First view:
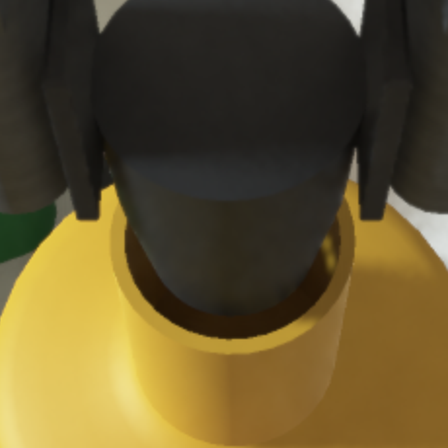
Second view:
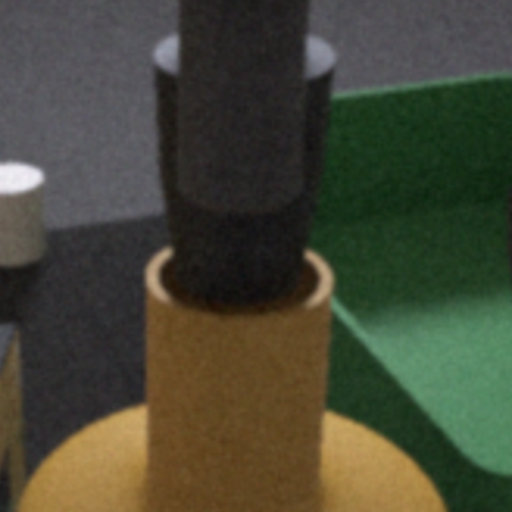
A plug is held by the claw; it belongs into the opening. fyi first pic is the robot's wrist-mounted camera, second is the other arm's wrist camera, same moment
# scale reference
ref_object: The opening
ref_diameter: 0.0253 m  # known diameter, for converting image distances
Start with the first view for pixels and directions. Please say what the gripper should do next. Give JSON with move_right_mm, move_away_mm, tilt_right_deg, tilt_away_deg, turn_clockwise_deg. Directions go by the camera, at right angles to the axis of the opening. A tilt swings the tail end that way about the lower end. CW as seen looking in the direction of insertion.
{"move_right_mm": 0.0, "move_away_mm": 0.2, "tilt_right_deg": 0, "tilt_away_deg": 0, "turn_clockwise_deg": 0}
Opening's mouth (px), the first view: (232, 236)
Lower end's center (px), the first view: (232, 237)
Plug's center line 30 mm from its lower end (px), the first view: (229, 106)
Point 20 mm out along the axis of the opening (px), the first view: (230, 155)
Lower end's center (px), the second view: (237, 274)
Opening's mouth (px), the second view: (238, 275)
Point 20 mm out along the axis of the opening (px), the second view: (242, 156)
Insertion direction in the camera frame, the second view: [0.01, 0.88, 0.47]
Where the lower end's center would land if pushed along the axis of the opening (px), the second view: (237, 275)
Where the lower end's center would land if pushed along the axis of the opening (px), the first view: (232, 238)

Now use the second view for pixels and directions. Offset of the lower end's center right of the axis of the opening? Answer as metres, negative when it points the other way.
-0.0002
